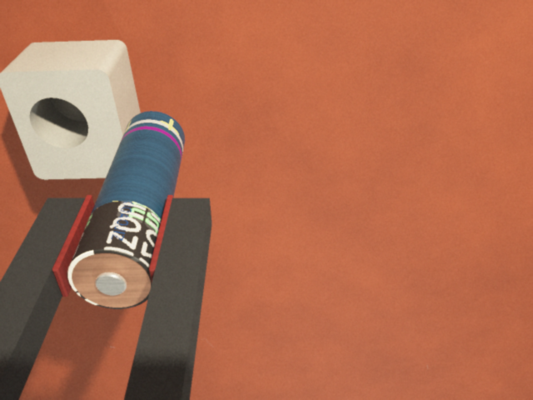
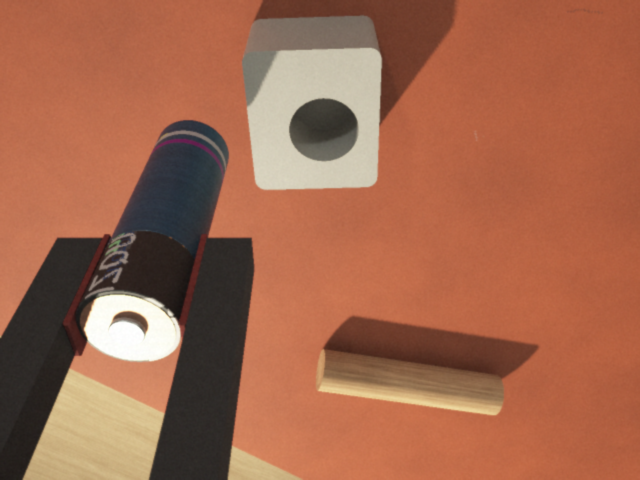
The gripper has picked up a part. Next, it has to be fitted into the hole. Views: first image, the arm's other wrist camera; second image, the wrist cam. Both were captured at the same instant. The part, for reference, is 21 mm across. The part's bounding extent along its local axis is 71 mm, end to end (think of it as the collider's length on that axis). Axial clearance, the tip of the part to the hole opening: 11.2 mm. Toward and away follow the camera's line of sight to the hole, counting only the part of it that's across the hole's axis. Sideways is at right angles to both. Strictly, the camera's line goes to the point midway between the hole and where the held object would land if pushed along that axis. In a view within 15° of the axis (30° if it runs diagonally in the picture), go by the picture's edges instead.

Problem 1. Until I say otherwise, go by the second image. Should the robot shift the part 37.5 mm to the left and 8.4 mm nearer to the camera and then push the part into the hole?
Not yet. That move goes the wrong way. Shift the part 37.5 mm to the right and 8.4 mm nearer to the camera. Then slide it straight in.
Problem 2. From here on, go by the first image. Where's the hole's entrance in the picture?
(59, 123)
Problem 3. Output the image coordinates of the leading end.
(155, 137)
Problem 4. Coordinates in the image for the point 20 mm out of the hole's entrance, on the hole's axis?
(40, 152)
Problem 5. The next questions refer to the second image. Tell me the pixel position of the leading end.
(193, 151)
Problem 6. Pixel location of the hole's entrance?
(323, 130)
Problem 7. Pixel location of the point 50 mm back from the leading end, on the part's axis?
(152, 263)
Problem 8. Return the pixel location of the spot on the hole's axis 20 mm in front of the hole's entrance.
(324, 164)
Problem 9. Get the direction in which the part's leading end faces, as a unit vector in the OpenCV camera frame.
[0.02, -0.63, 0.78]
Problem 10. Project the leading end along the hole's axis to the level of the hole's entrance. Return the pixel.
(199, 133)
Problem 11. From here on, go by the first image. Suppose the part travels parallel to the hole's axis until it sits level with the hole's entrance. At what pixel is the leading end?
(160, 121)
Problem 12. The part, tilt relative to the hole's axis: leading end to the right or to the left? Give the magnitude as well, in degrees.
Left, 1°
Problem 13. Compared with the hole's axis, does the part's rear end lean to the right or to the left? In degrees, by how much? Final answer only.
Right, 1°
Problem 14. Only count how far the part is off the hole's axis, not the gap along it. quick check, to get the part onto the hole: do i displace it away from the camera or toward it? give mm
away from the camera, 21.5 mm
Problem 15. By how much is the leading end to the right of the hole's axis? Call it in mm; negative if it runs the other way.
+31.8
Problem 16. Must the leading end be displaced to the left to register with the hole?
Yes
